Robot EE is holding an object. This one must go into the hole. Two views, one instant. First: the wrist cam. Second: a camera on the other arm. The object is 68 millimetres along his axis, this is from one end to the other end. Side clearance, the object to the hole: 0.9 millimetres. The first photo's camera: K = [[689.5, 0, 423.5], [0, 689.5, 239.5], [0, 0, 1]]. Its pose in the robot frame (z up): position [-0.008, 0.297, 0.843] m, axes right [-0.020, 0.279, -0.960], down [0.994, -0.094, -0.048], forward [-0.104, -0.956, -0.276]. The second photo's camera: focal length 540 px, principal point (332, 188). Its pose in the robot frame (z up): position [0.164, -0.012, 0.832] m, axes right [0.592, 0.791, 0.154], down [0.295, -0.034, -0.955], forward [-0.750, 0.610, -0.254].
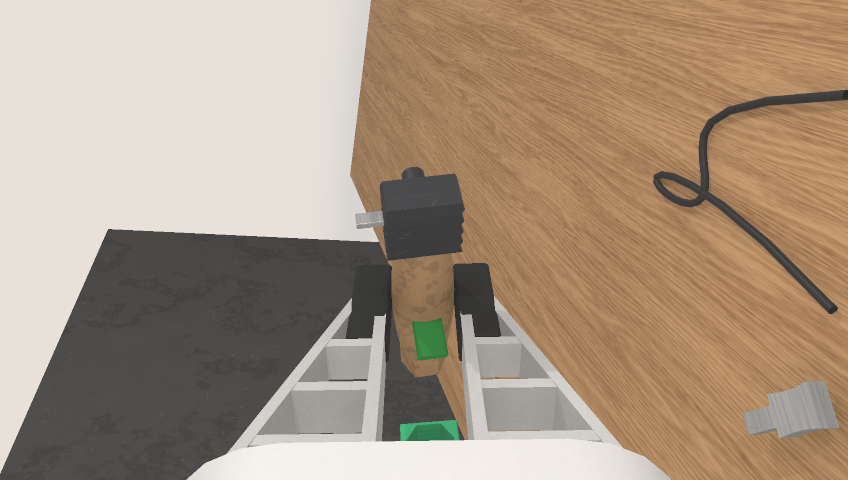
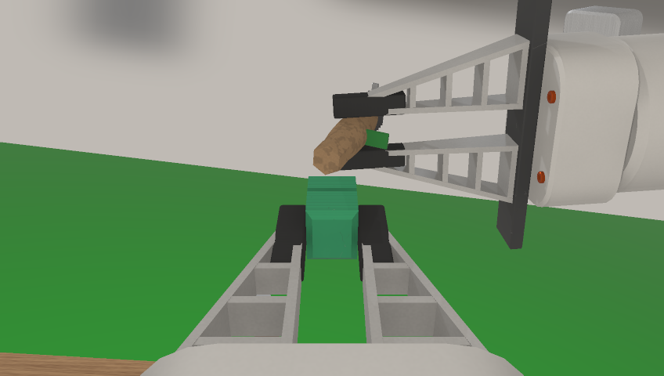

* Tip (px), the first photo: (423, 359)
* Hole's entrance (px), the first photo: (430, 440)
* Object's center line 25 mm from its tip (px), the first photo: (423, 309)
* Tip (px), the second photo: (326, 160)
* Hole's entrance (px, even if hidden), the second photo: (331, 199)
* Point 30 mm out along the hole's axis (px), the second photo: (331, 160)
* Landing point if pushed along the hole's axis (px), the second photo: (325, 198)
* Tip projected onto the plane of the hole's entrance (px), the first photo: (428, 434)
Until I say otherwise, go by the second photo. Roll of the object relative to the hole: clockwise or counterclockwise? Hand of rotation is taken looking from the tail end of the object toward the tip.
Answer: Counterclockwise
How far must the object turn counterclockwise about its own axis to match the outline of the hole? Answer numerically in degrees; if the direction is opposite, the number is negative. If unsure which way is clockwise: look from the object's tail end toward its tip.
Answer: -4
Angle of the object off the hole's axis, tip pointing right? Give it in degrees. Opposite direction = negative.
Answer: -21
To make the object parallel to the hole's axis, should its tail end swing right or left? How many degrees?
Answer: 21° left
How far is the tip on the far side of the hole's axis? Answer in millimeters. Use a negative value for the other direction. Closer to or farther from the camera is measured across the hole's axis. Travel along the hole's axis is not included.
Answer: -0.2
